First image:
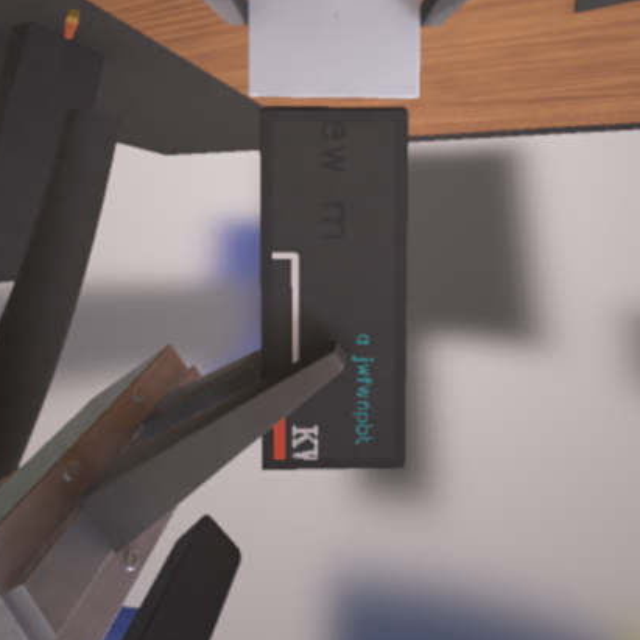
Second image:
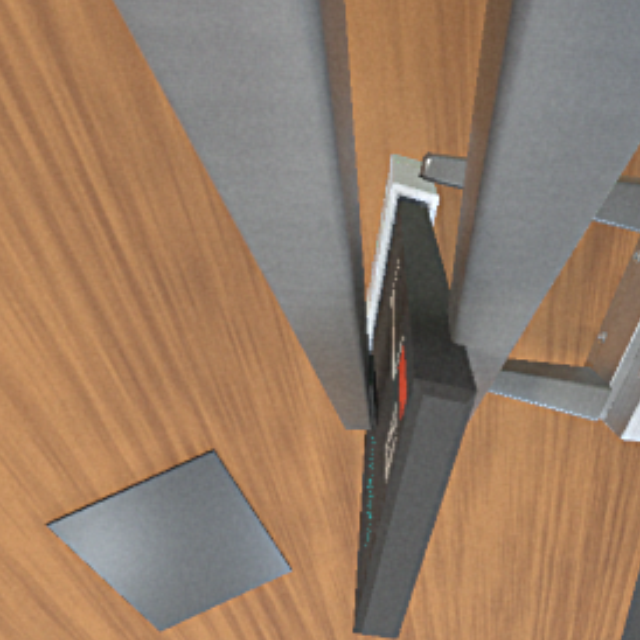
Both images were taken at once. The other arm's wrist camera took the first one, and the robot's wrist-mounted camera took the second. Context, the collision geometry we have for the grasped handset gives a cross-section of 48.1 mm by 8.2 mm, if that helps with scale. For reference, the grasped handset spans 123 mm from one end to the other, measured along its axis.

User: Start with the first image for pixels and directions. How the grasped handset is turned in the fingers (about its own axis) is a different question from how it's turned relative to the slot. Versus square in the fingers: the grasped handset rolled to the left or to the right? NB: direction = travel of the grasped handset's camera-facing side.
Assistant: right
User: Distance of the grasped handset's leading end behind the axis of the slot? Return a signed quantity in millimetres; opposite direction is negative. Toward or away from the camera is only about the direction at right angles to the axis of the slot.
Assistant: 0.0
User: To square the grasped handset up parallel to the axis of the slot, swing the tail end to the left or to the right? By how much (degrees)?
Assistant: 0 degrees
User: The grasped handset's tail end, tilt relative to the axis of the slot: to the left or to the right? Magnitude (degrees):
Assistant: 0 degrees
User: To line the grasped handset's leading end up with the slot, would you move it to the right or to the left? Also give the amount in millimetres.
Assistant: left, 0.2 mm
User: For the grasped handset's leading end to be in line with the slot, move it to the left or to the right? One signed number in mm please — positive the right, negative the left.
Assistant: -0.2
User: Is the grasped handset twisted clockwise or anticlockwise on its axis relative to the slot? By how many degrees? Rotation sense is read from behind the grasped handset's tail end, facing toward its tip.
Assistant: 0 degrees
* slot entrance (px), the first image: [333, 96]
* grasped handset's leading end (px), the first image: [334, 106]
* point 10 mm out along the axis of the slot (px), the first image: [333, 126]
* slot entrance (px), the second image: [396, 288]
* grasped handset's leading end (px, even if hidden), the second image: [396, 291]
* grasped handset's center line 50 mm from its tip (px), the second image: [398, 353]
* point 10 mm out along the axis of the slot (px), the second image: [396, 297]
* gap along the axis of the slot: 3.1 mm
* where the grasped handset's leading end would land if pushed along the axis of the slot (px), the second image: [396, 288]
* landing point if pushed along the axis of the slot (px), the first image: [334, 96]
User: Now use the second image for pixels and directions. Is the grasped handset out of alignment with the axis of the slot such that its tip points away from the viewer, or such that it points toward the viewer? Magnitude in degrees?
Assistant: 0 degrees
